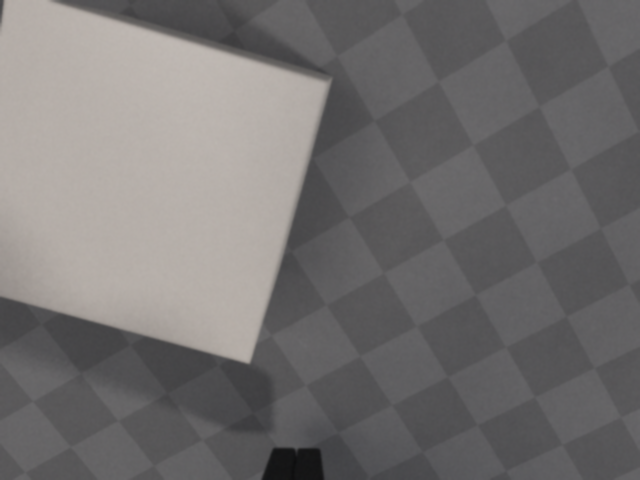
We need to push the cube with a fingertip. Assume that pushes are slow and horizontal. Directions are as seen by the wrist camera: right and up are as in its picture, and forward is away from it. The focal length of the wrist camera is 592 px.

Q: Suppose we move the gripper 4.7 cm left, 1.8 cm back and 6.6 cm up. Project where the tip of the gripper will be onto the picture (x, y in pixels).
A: [51, 173]

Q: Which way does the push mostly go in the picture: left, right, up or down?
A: up

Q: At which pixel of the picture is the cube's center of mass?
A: [178, 166]

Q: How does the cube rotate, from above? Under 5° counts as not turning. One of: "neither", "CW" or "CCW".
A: CW

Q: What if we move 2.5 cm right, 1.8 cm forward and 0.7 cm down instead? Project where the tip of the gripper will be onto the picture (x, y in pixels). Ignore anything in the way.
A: [397, 478]

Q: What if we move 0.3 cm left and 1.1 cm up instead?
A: [283, 430]

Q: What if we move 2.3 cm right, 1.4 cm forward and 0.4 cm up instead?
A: [393, 441]
